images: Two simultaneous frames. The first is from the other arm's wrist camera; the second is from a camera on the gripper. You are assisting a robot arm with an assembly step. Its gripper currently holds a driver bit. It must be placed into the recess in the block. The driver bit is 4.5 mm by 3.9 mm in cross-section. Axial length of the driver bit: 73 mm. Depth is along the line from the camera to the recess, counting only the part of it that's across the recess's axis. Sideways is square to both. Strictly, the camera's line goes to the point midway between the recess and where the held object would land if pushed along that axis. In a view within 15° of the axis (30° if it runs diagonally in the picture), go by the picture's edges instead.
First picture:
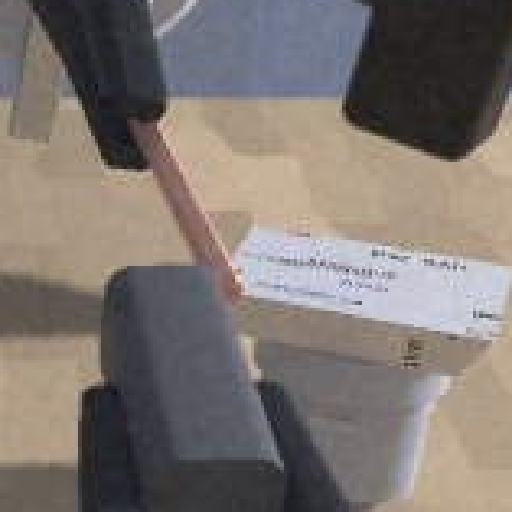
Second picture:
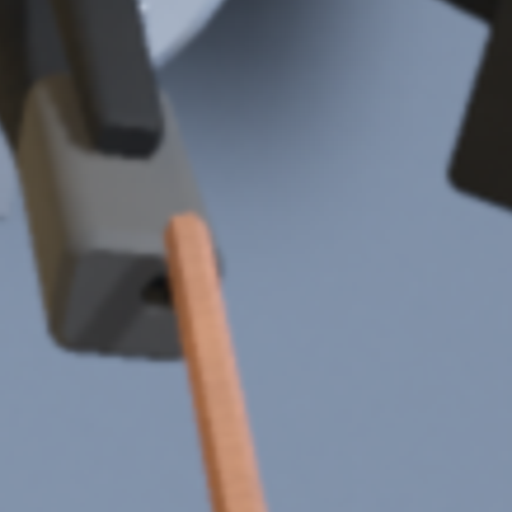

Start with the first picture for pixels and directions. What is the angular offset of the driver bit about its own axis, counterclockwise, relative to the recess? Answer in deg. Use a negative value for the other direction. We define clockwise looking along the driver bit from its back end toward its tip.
17
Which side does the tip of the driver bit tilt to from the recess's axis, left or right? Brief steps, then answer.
Tip at [229, 292]
50 mm back along its center line: [152, 139]
If it were straight, that would be at [171, 128]
The difference has a component of 22.0 px left
At about 6.4 px/mm, that's 22.0 / 6.4 = 3.4 mm
Its back end leans asin(3.4 / 50) = 4° that way, so its tip points right
Answer: Right
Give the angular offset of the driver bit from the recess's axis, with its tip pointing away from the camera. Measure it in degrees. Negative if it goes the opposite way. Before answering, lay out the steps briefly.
Tip at [229, 292]
50 mm back along its center line: [152, 139]
If it were straight, that would be at [171, 128]
The difference has a component of 3.3 px away from the camera
At about 5.61 px/mm, that's 3.3 / 5.61 = 0.6 mm
Its back end leans asin(0.6 / 50) = 1° that way, so its tip points toward the camera
Answer: -1
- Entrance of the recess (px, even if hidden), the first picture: [169, 300]
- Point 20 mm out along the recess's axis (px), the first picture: [148, 226]
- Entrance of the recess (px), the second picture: [162, 293]
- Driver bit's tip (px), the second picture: [184, 230]
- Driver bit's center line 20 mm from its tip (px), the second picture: [204, 335]
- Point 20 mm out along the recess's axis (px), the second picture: [190, 391]
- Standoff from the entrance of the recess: 1.0 mm
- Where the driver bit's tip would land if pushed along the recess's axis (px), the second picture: [183, 226]
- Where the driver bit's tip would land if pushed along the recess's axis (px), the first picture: [230, 296]
